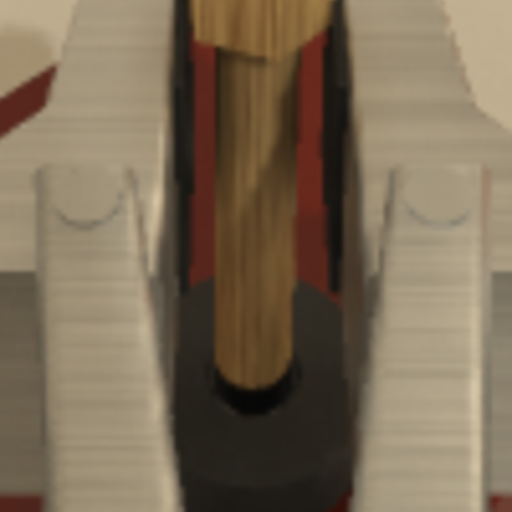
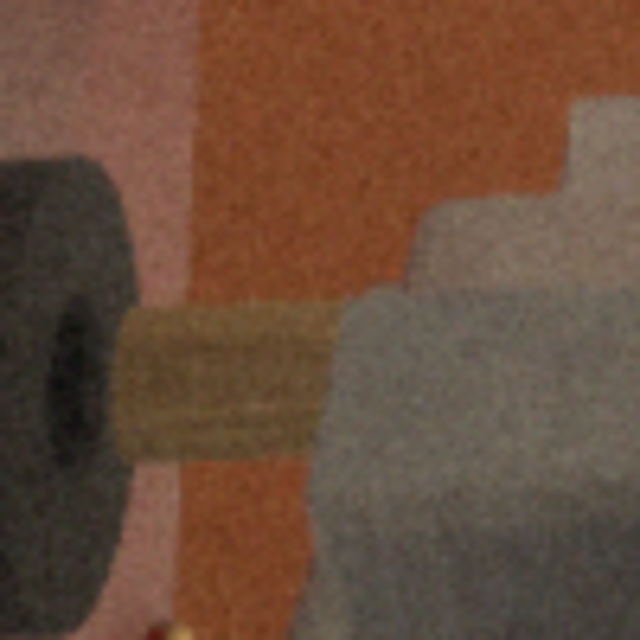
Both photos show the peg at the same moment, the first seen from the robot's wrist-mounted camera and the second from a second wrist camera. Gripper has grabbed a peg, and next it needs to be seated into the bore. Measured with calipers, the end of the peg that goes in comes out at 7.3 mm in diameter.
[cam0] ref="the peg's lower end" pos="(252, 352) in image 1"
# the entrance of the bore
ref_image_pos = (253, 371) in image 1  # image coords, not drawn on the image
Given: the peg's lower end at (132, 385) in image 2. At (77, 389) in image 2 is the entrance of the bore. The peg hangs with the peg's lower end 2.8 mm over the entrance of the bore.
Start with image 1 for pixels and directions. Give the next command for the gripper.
It's lined up and straight, so slide it straight in.
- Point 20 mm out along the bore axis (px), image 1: (254, 223)
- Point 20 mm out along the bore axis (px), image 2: (480, 369)
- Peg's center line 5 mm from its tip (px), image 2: (233, 380)
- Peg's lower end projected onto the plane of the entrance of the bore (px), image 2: (77, 388)
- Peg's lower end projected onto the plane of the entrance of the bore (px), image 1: (252, 371)
